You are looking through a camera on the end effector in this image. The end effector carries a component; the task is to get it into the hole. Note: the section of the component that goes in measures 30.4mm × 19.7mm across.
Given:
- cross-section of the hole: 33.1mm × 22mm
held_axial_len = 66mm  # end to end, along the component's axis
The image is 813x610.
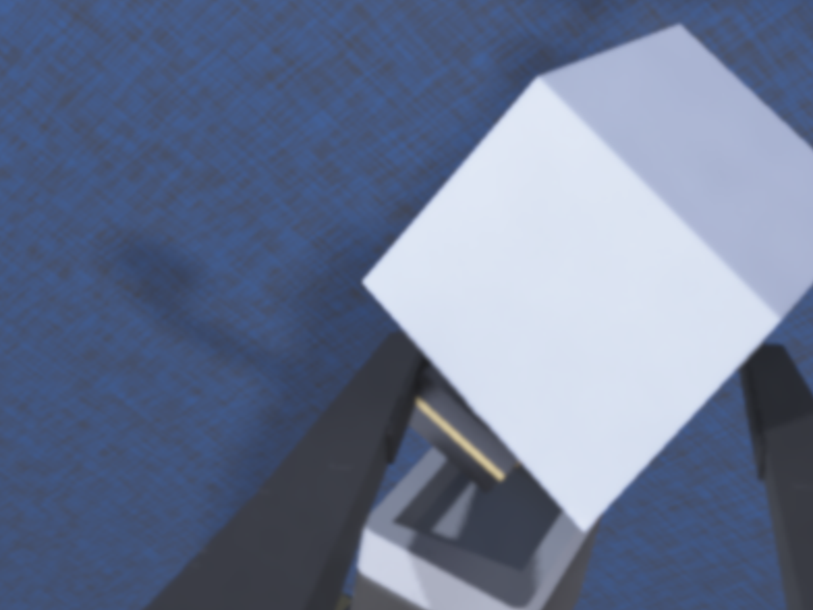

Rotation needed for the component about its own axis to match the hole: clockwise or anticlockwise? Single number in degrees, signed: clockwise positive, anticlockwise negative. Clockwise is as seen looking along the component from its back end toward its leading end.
-7
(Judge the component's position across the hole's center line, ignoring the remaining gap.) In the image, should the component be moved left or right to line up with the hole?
Right
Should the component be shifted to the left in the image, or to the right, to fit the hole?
It should be shifted to the right.
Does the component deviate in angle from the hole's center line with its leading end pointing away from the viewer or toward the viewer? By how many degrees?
9° away
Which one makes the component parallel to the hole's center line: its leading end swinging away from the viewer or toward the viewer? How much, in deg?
9° toward
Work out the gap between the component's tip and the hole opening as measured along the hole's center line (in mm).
13
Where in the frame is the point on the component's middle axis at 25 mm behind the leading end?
[563, 327]
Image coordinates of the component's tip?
[484, 414]
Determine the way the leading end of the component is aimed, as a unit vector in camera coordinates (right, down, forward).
[-0.52, 0.69, 0.50]
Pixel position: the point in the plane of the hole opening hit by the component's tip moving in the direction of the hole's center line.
[472, 473]
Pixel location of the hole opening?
[498, 492]
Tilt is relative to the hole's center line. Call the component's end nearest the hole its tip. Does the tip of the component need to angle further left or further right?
Further right
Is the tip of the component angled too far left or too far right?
Too far left
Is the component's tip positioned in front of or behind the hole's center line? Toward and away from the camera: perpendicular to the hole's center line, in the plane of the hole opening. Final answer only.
behind
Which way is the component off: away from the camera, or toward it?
away
